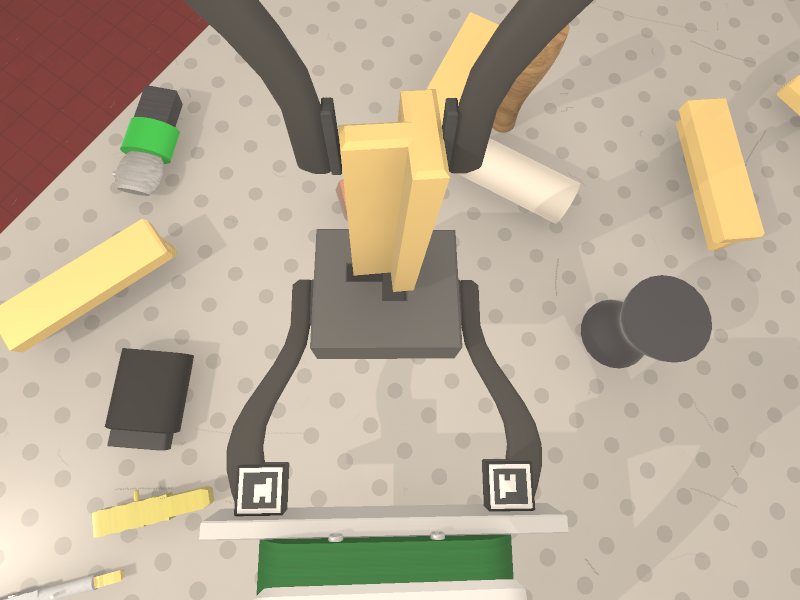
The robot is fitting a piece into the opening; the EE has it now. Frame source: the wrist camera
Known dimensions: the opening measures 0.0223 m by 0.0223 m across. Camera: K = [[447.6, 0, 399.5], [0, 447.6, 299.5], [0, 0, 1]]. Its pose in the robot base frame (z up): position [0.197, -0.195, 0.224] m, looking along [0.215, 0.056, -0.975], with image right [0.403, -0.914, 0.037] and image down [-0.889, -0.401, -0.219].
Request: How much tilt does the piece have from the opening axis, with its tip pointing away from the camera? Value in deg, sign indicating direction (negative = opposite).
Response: +4
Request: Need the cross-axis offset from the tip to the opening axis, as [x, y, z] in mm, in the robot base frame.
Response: [-1.4, 1.4, 0.1]
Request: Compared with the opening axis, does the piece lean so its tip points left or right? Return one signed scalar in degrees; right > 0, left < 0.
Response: -1
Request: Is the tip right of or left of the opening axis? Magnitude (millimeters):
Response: right, 1.9 mm
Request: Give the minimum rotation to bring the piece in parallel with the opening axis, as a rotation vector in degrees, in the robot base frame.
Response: [-3, 3, 0]
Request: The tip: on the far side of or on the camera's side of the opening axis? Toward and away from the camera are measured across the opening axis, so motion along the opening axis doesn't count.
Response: far side
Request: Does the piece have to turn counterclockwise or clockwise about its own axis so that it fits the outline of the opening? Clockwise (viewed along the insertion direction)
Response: clockwise
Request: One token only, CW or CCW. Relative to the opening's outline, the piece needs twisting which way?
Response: CW
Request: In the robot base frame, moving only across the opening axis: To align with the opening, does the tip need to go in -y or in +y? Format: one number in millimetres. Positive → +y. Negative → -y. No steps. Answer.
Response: +1.4
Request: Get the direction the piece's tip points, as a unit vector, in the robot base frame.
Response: [-0.06, 0.00, -1.00]
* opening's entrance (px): (376, 272)
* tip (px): (381, 266)
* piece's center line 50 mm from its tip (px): (386, 201)
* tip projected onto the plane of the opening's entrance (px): (381, 270)
